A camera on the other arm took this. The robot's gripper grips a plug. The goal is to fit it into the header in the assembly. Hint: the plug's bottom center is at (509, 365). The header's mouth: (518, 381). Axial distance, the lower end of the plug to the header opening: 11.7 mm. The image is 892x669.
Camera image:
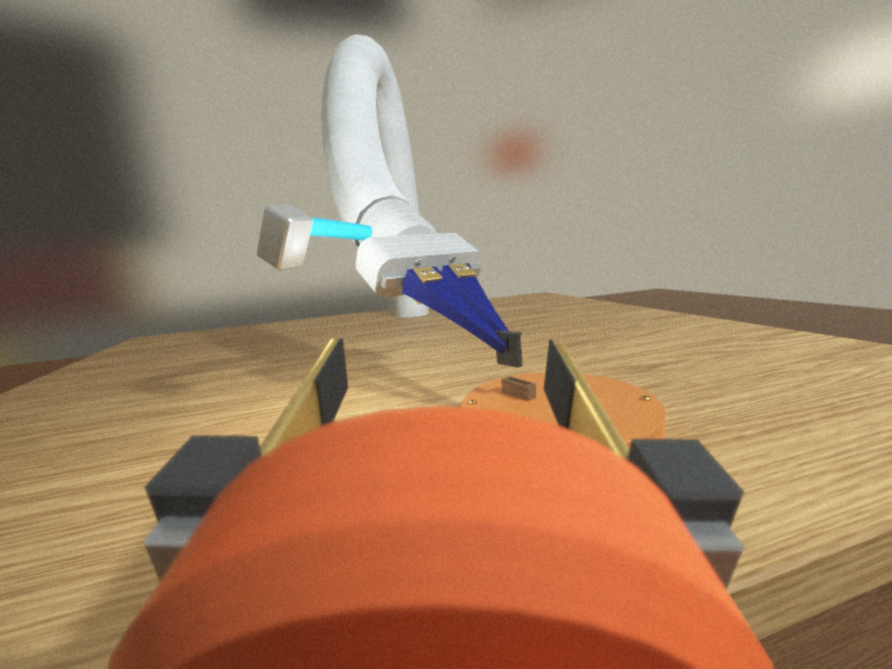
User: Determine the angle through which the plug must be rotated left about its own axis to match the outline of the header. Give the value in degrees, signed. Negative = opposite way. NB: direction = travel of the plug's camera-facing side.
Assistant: 0
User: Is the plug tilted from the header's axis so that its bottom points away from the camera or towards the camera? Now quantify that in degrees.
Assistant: 3° towards
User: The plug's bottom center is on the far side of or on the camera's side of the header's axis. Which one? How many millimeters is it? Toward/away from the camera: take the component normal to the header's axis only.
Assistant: Hard to tell from this view: somewhere between 4.0 mm to the camera's side and 6.0 mm to the far side. I'd look again from closer, or from another side.
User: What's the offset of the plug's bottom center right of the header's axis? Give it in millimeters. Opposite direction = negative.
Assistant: -5.4
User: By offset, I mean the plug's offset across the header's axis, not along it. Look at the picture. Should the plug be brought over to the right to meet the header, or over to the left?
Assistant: right
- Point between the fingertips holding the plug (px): (508, 347)
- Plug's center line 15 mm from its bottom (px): (508, 344)
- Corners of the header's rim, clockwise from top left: (504, 378), (510, 376), (532, 383), (526, 385)
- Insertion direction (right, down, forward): [0.07, 0.98, 0.21]
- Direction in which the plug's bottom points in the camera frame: [0.10, 0.98, 0.16]
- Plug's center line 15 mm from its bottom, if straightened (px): (508, 344)
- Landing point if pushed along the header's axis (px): (510, 381)
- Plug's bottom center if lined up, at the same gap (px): (517, 365)
